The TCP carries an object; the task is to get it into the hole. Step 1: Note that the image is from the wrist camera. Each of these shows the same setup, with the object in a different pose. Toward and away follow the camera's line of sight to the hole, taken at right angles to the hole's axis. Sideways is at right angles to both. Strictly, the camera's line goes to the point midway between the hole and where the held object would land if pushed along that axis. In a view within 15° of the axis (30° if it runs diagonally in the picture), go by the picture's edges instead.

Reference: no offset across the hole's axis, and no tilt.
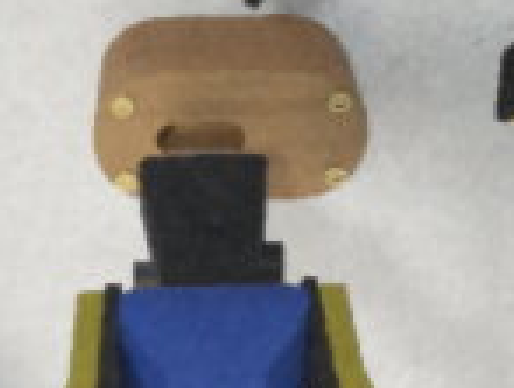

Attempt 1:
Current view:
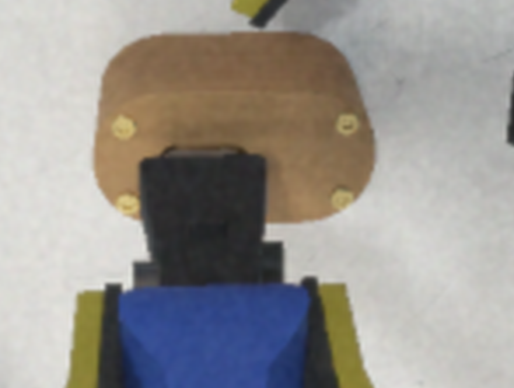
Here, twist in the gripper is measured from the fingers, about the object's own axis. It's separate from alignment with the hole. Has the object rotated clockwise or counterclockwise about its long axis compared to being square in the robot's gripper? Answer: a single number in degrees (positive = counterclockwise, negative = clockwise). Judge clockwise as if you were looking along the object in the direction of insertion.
0
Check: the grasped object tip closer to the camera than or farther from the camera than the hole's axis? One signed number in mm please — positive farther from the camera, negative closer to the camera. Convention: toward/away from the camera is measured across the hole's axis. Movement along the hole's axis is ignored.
0
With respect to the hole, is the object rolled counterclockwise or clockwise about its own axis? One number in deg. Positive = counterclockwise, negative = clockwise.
0
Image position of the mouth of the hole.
(203, 161)
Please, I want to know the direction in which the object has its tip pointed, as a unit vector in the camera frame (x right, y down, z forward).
[-0.07, -0.58, 0.81]

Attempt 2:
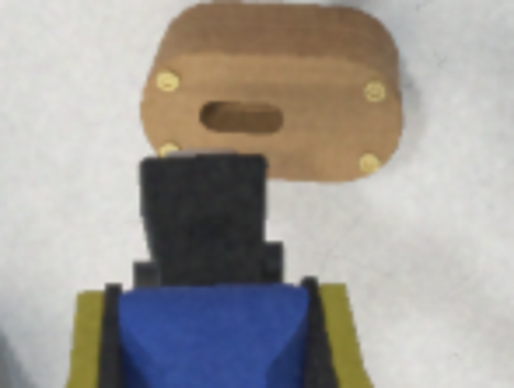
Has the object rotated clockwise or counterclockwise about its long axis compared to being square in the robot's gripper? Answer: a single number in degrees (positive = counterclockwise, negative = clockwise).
0
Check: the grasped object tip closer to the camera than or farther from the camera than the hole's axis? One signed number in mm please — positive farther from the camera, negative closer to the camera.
0
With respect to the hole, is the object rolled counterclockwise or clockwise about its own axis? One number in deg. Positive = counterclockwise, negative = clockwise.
0
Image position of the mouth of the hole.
(241, 117)
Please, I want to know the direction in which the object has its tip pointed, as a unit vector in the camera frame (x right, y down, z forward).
[-0.07, -0.58, 0.81]

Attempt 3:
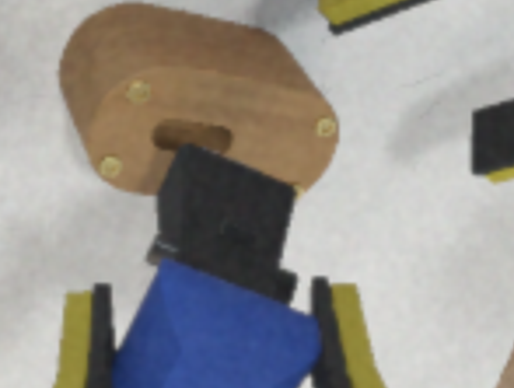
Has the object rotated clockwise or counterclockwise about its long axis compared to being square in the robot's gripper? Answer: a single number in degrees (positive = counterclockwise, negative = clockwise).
-24
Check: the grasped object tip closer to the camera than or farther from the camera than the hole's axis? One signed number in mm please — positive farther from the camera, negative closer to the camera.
2
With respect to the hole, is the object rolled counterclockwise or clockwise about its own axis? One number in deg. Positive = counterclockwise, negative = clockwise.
-2
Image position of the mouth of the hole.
(192, 138)
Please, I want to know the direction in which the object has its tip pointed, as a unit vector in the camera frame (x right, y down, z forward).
[0.02, -0.55, 0.83]

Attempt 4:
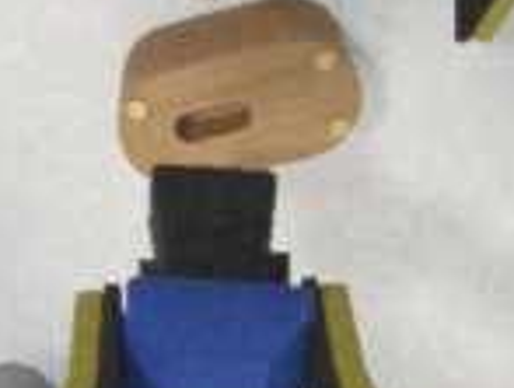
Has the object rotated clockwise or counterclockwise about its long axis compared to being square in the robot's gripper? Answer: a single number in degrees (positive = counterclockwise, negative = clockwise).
-5
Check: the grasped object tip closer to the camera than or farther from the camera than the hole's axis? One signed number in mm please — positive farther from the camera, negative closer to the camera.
-4
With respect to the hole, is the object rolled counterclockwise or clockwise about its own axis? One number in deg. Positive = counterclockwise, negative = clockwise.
-19
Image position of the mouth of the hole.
(212, 122)
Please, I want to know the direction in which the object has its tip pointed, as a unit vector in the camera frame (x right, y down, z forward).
[-0.04, -0.52, 0.85]

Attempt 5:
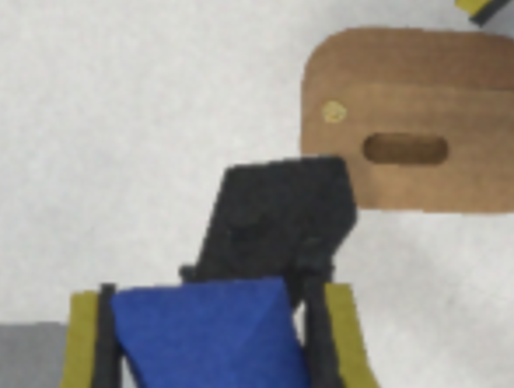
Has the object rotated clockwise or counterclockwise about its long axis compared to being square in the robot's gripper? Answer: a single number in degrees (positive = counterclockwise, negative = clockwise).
16
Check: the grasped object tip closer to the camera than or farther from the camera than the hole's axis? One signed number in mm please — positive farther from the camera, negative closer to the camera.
-3
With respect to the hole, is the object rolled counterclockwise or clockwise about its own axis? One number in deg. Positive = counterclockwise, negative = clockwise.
16
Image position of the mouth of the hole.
(405, 149)
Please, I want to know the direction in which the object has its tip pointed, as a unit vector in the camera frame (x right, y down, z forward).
[0.27, -0.55, 0.79]

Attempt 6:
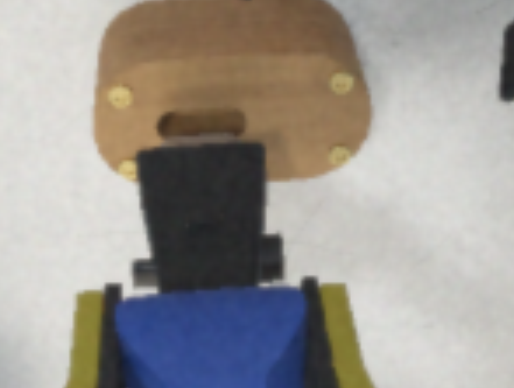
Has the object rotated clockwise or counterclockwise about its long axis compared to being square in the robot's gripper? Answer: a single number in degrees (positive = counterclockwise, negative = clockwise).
3
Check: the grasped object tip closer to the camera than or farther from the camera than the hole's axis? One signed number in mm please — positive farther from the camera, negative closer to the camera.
0
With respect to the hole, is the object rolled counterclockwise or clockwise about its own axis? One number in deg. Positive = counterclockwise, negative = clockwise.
0
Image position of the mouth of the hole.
(201, 125)
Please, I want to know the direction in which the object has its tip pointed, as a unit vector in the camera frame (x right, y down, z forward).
[-0.07, -0.64, 0.77]

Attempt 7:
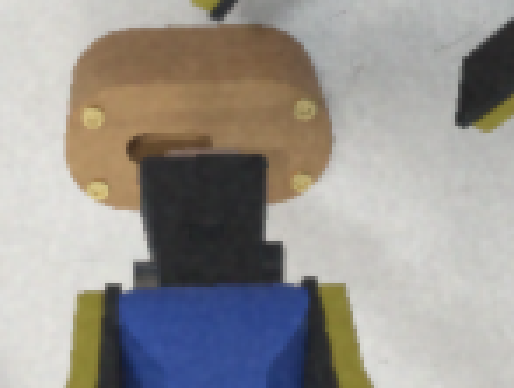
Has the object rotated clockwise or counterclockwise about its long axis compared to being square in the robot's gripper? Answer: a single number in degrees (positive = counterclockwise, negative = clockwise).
0
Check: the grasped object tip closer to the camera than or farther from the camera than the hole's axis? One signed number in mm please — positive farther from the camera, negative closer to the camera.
-3
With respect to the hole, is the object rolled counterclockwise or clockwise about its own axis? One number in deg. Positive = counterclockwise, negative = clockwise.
0
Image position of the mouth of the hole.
(169, 148)
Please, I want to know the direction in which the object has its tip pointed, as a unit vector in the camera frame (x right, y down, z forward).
[-0.07, -0.58, 0.81]
